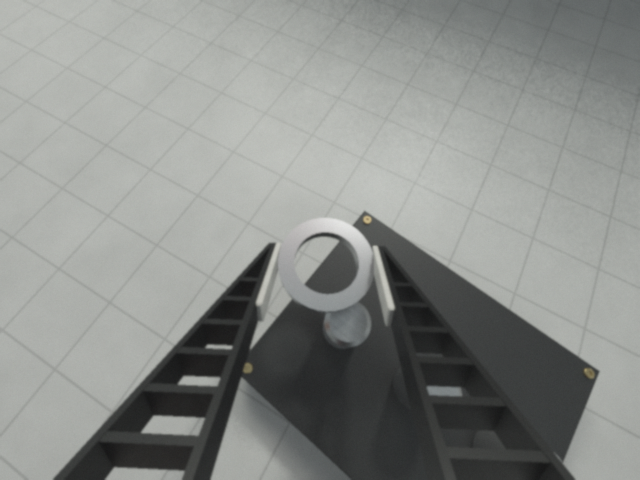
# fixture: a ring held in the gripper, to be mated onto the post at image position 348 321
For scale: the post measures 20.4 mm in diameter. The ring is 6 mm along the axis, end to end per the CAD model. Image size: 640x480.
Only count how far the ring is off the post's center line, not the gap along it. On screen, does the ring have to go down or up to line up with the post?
Down
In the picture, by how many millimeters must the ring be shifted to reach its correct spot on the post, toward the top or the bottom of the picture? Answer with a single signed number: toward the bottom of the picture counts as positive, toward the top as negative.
+23.9 mm
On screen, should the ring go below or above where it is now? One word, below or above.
below
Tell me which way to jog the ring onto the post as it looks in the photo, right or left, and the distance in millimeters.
Right, 9.8 millimeters
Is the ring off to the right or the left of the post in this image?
The left
